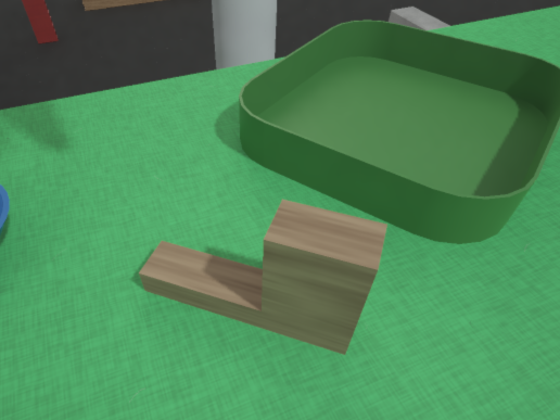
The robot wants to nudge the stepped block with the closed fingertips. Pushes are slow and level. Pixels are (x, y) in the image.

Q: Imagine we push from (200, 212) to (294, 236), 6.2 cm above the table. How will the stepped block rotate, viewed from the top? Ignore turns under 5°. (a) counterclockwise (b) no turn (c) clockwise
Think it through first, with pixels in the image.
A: In the image, it goes mostly right.
The center of mass is at (283, 282). Projected to the push's height, it's at (288, 234).
The push's line passes through the center of mass.
Pushing right, through the center of mass, slides it with almost no turn.
Answer: b
